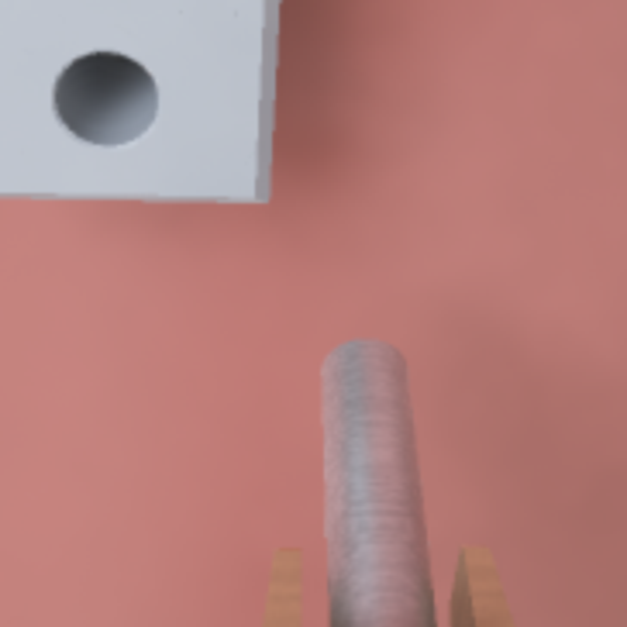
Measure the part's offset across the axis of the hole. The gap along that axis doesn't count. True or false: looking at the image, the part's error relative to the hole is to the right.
True
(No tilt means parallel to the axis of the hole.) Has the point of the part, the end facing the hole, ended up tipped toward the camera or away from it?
Toward the camera
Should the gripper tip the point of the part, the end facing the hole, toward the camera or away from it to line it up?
Away from it
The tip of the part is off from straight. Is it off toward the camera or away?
toward
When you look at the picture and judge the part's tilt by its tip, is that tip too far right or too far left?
The tip is too far right.
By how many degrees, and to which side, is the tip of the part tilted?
1.6° to the right
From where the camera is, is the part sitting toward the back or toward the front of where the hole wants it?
back
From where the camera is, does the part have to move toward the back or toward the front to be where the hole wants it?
front
